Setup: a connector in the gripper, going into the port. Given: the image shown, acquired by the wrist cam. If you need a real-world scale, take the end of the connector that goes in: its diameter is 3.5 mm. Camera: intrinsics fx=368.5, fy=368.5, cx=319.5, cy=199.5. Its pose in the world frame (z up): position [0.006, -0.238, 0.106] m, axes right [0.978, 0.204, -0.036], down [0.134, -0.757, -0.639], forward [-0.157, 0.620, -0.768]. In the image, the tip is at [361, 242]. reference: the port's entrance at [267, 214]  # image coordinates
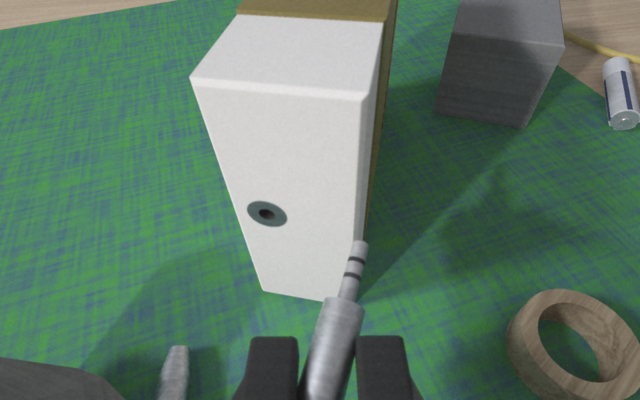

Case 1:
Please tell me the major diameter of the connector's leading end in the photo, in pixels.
12 px

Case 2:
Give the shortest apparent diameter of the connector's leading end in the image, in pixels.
5 px

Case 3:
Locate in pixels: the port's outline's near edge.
[267, 209]

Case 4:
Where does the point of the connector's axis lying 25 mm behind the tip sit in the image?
[328, 366]

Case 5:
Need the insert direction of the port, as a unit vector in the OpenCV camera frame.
[0.20, -0.76, 0.62]

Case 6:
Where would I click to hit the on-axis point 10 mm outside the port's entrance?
[252, 253]

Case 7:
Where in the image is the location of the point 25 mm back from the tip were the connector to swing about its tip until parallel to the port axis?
[341, 366]

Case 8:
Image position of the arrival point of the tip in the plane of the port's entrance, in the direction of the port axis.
[363, 233]

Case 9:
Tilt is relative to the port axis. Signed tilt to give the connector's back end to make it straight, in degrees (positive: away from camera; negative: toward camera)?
-6°

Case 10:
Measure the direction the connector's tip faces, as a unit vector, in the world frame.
[0.10, 0.99, 0.09]

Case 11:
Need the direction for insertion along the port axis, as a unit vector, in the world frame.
[0.00, 1.00, 0.00]

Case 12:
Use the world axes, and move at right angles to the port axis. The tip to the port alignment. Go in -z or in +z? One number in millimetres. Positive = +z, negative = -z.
1.7

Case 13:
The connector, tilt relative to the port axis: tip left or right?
right

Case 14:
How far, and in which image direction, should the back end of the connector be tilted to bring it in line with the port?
4° to the right

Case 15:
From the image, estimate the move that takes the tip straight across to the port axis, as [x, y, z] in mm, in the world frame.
[-21.2, 0.0, 1.7]

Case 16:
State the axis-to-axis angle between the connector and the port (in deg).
8°
